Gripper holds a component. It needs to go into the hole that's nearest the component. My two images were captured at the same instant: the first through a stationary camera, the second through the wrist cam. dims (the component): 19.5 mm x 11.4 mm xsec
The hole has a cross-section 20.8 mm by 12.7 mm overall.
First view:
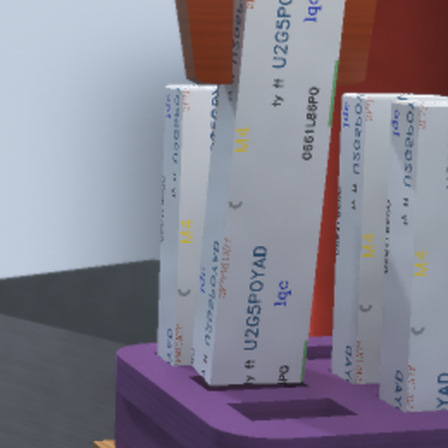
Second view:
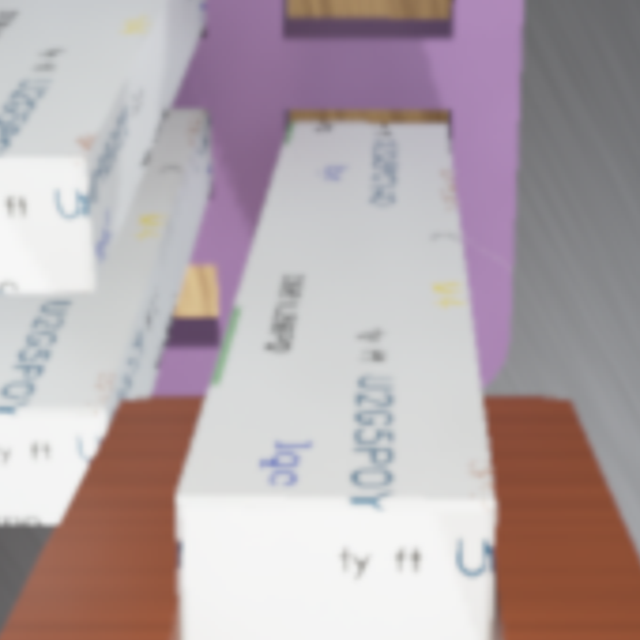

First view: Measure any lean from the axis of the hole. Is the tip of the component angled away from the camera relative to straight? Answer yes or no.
yes
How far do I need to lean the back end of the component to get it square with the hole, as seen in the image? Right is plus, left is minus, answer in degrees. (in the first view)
-4°
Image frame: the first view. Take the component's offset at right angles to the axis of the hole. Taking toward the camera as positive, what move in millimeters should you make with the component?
1 mm
